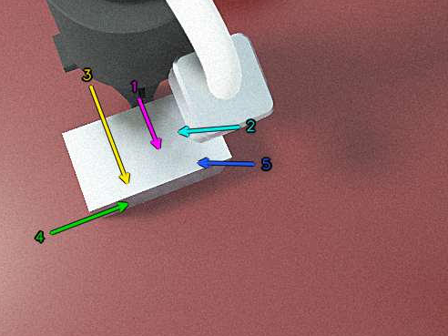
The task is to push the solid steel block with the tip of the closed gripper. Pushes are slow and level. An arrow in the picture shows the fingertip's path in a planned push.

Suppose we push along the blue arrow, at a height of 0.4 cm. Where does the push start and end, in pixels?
From (253, 164) to (199, 162)

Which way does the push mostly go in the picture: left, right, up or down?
left

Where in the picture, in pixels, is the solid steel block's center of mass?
(147, 154)

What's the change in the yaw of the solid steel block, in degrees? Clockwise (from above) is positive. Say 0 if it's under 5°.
0
